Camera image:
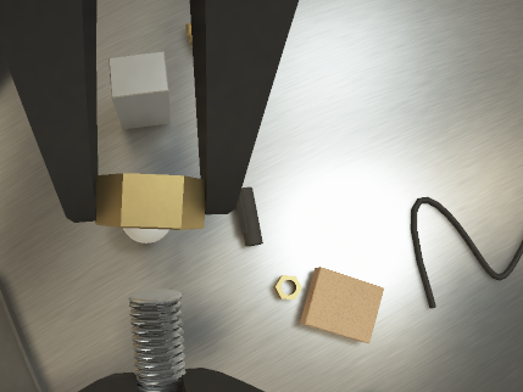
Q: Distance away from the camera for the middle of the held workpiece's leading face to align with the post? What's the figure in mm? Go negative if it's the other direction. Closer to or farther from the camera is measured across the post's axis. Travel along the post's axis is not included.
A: 3.1
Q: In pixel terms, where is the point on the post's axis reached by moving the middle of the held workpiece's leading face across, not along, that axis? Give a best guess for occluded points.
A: (151, 225)
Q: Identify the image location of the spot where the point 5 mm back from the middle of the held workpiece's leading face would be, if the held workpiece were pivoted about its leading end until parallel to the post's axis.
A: (148, 197)
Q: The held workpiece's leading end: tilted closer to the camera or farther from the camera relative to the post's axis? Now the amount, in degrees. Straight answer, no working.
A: 1° closer
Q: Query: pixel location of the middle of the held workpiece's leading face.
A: (149, 226)
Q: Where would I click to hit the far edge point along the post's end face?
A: (154, 289)
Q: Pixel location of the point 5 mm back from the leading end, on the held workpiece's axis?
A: (151, 197)
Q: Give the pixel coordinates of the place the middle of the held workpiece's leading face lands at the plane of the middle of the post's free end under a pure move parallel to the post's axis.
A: (153, 297)
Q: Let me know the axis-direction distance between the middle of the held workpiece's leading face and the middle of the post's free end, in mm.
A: 12.4
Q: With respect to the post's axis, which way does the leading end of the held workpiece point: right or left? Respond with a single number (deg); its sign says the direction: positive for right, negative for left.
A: -5
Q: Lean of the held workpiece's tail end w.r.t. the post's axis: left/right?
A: Right
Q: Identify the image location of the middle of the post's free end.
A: (154, 294)
